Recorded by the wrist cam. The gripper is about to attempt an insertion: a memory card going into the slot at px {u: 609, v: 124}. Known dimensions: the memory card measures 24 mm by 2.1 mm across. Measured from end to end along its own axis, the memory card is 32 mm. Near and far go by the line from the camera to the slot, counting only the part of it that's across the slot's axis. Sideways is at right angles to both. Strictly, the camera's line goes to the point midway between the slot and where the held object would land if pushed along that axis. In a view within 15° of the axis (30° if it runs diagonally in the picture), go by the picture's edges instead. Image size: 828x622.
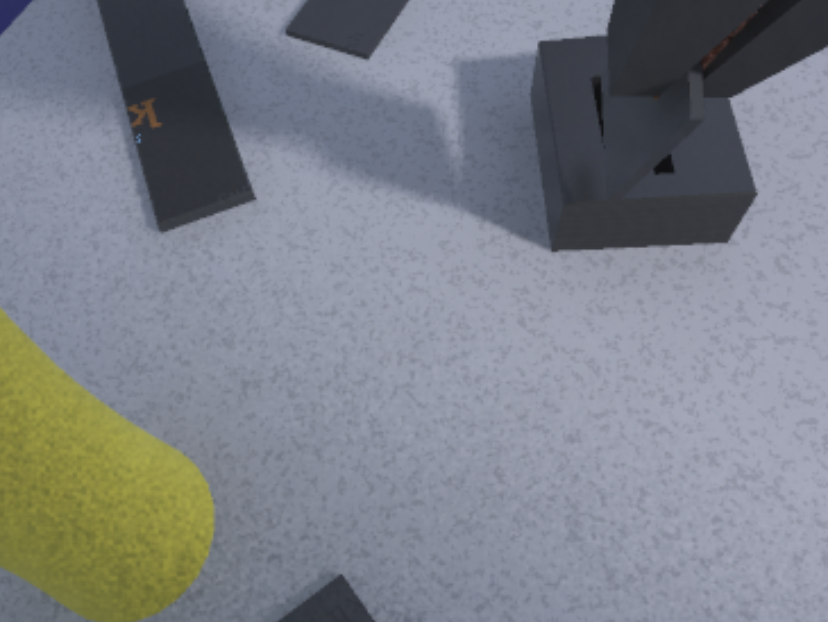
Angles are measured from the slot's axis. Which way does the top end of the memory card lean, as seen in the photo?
Right
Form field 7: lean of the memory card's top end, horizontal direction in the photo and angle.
Right, 12°
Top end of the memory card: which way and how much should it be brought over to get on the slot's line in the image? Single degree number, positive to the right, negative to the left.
-12°
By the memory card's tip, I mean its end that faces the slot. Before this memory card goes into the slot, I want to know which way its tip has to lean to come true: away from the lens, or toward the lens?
Toward the lens
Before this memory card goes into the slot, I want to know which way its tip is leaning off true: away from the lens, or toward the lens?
Away from the lens
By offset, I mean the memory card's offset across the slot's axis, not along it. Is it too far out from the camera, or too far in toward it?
Too far in toward the camera, 11 mm.
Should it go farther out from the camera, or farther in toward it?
Farther out from the camera, 11 mm.
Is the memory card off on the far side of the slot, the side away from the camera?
No
